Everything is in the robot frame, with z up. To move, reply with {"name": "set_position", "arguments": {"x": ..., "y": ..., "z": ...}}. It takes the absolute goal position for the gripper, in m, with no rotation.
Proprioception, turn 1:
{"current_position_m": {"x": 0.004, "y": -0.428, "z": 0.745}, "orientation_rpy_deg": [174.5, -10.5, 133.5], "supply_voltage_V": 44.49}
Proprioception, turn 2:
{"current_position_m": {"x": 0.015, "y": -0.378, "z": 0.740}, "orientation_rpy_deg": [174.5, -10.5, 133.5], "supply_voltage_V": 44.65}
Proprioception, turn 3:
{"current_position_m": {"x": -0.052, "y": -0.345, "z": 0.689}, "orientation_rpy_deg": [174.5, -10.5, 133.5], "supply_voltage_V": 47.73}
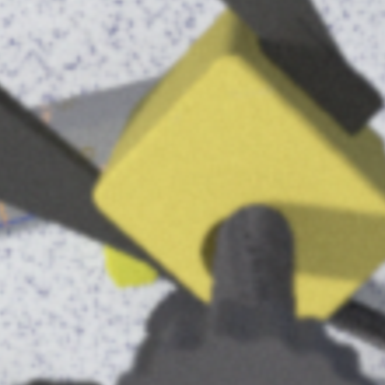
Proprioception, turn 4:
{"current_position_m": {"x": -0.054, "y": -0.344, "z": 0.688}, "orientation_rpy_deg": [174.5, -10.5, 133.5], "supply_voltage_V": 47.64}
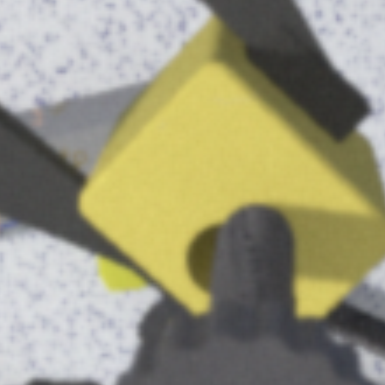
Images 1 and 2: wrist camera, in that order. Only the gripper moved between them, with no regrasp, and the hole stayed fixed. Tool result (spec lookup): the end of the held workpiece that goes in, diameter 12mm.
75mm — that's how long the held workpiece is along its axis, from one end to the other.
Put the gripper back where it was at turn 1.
{"name": "set_position", "arguments": {"x": 0.004, "y": -0.428, "z": 0.745}}
